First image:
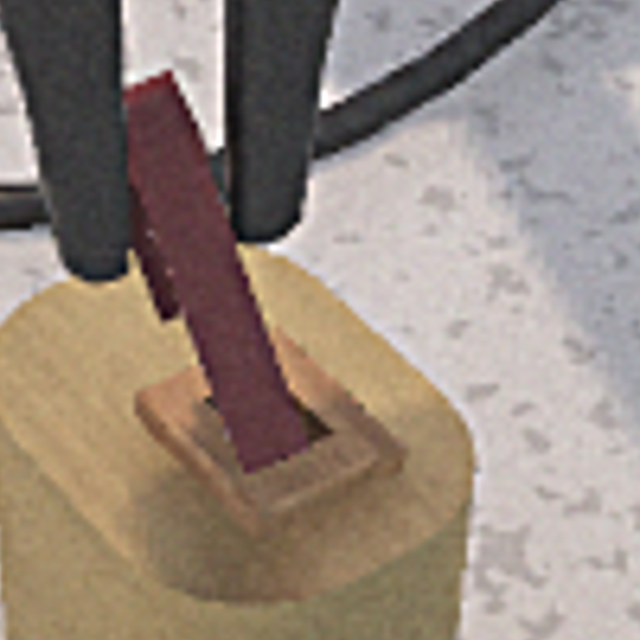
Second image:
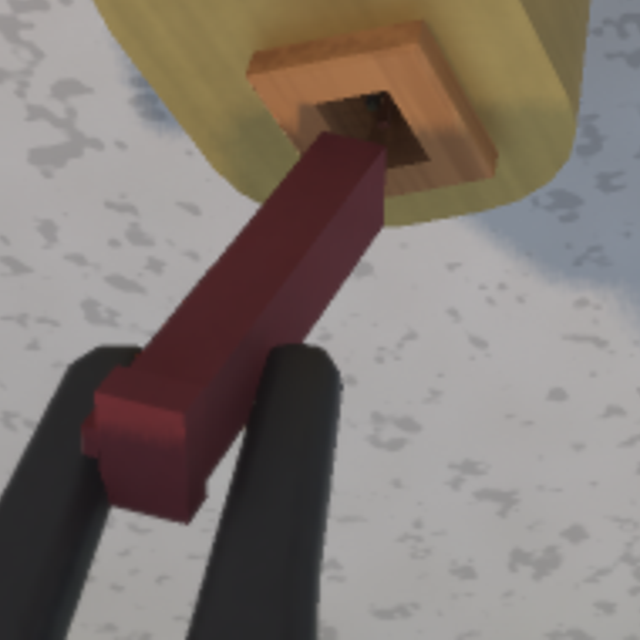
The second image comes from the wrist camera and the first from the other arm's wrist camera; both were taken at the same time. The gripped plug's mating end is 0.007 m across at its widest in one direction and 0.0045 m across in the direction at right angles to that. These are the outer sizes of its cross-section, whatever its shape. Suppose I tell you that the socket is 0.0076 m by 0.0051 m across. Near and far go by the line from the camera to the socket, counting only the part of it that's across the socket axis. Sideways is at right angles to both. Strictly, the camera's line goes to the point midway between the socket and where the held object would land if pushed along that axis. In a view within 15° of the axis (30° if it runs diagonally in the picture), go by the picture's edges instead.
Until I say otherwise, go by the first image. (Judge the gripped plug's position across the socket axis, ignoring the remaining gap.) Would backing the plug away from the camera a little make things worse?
No
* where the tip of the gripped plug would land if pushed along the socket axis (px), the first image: (265, 450)
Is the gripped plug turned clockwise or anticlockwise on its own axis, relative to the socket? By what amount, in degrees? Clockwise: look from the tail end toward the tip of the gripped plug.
20 degrees clockwise
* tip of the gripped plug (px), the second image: (355, 176)
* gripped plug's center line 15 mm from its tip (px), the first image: (196, 250)
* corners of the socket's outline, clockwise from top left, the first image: (204, 397), (267, 368), (334, 433), (271, 464)
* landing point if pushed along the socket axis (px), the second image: (358, 161)
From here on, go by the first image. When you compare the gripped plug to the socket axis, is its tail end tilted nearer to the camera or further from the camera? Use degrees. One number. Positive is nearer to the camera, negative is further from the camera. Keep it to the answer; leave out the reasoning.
-8
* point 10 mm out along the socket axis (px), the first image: (271, 302)
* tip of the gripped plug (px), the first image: (265, 437)
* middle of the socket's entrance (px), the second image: (373, 133)
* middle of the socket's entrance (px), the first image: (269, 415)
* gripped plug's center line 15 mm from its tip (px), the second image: (240, 328)
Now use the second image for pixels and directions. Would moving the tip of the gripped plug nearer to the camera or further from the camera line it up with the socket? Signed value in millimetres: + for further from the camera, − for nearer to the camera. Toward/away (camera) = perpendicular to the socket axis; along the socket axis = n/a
-3.3
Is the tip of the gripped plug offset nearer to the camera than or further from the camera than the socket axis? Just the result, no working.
further
